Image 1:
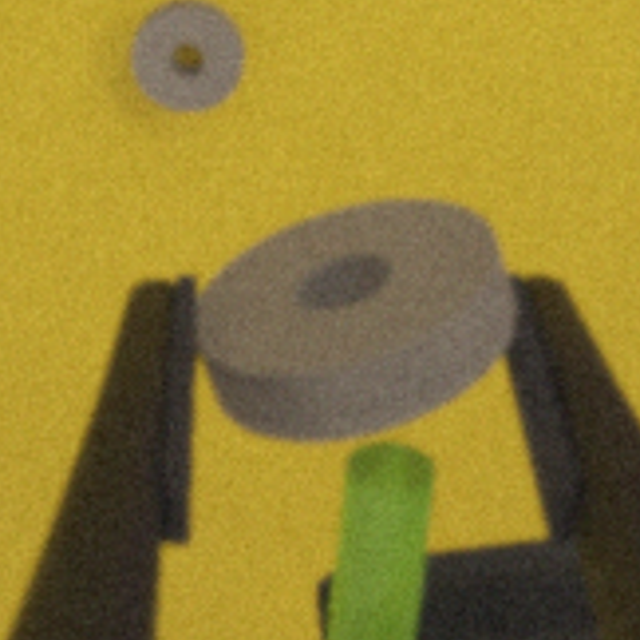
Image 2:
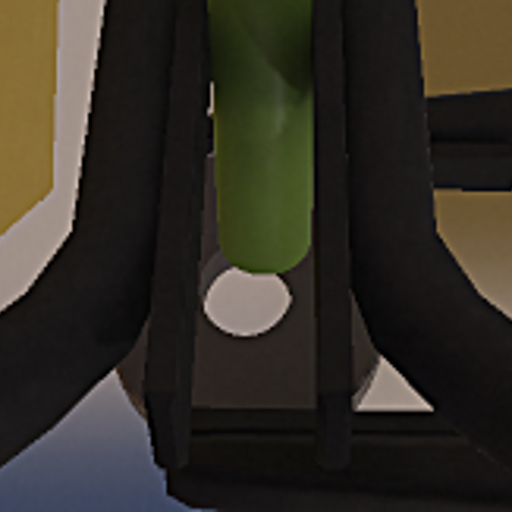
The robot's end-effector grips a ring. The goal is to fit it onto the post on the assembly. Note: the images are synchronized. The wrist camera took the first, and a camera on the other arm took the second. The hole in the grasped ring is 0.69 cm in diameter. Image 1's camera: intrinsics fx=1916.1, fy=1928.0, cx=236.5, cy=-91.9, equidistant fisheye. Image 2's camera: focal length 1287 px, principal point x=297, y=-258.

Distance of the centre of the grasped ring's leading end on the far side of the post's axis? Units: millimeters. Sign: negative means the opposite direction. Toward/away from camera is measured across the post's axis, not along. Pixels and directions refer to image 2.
2.5
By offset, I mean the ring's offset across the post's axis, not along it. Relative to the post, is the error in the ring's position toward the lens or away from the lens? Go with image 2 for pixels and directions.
Away from the lens
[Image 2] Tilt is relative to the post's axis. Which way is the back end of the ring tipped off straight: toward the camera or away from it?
The back end is tipped away from the camera.
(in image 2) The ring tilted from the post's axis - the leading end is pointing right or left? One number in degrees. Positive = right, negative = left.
-1
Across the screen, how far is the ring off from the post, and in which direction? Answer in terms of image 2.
1.4 mm to the left
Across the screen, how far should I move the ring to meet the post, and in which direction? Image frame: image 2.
1.4 mm to the right
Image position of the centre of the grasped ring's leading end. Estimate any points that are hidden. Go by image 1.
x=365, y=350
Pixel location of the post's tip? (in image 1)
x=390, y=466
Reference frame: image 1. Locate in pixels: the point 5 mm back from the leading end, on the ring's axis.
x=345, y=289
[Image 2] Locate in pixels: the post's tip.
x=264, y=235
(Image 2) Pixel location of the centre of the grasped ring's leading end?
x=246, y=286
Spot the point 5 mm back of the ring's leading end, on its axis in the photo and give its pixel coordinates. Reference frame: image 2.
x=247, y=307
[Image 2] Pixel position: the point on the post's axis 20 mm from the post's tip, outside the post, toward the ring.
x=268, y=412
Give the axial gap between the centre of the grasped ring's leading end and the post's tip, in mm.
8.6
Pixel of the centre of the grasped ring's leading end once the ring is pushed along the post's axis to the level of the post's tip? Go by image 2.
x=243, y=206
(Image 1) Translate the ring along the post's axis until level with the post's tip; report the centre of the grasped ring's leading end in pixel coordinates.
x=354, y=453
